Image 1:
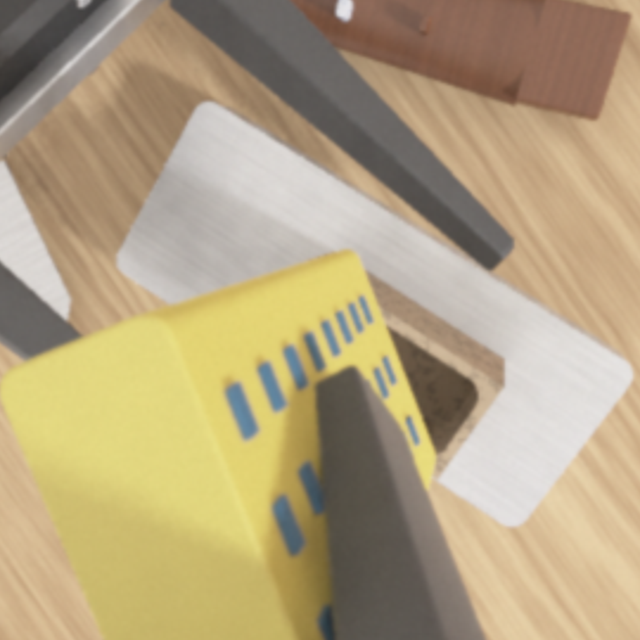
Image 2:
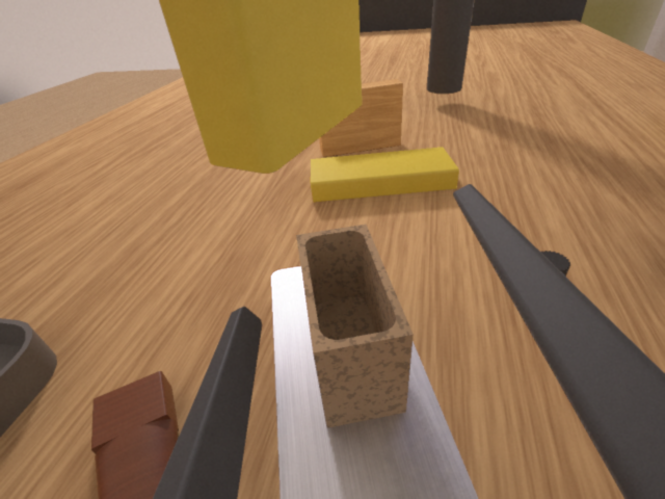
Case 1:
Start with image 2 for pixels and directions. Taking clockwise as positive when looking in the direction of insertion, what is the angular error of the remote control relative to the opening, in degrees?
36°
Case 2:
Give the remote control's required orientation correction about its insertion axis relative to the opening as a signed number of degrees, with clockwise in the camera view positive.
-36°
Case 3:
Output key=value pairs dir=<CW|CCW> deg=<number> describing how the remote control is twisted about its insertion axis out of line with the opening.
dir=CW deg=36
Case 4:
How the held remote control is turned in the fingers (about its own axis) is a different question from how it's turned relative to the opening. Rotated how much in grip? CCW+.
-8°
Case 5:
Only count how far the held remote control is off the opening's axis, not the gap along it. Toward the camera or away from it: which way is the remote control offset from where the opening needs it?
Toward
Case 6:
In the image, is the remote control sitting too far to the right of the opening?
No
